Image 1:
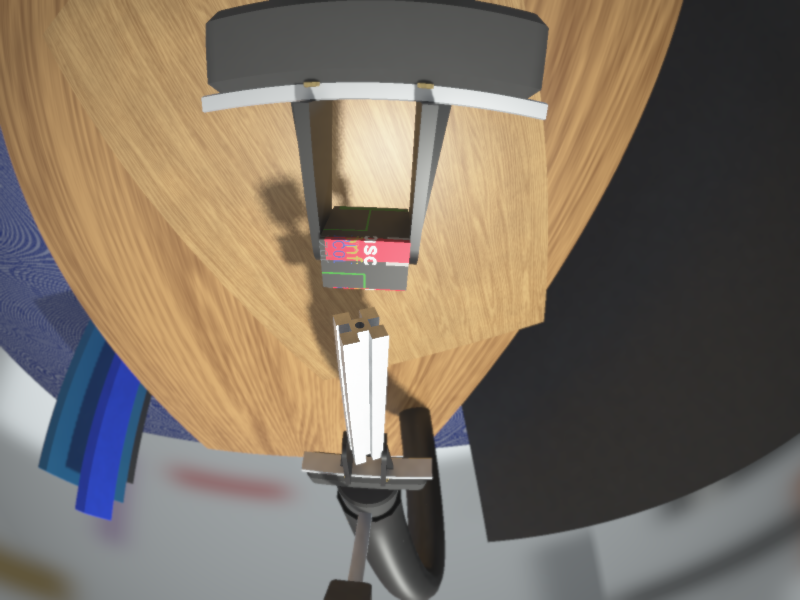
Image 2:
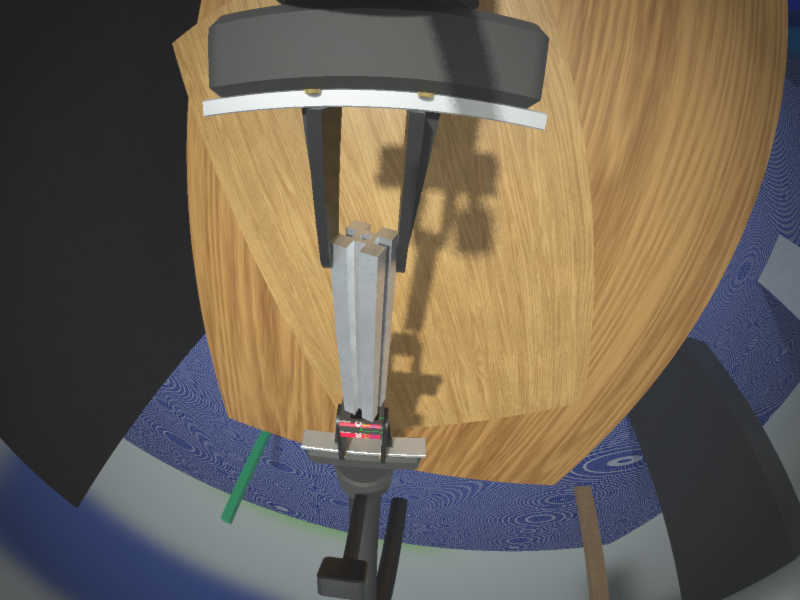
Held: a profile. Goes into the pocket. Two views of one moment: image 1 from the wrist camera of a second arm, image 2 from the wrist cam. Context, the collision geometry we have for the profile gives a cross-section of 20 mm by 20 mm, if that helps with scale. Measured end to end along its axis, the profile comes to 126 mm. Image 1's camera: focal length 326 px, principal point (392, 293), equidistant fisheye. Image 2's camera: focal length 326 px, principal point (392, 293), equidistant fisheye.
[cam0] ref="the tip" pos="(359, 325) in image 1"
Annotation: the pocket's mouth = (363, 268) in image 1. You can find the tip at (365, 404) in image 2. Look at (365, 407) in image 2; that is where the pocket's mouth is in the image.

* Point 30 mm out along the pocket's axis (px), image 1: (363, 321)
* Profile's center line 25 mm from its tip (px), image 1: (360, 362)
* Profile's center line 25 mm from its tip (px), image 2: (364, 384)
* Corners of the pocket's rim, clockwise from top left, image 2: (352, 394), (380, 396), (378, 420), (350, 418)
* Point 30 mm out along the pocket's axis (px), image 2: (365, 386)
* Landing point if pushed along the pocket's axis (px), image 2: (365, 419)
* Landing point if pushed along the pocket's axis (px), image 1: (358, 282)
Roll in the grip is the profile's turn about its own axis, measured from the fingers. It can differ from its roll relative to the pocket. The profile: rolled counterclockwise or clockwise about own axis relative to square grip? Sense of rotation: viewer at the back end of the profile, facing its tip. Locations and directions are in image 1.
Clockwise
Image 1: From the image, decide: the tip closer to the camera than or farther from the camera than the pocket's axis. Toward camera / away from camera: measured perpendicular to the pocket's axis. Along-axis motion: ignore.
Closer
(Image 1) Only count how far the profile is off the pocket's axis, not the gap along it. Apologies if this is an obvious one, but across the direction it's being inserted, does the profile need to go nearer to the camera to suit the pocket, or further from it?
further
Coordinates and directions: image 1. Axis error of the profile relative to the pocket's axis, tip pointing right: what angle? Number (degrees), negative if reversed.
0.0
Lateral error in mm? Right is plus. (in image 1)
-1.9 mm
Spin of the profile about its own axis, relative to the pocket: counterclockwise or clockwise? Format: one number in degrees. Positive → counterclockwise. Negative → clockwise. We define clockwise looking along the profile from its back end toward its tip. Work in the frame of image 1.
-21.7
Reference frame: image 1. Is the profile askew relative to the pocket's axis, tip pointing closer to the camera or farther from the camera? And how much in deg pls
0.0°
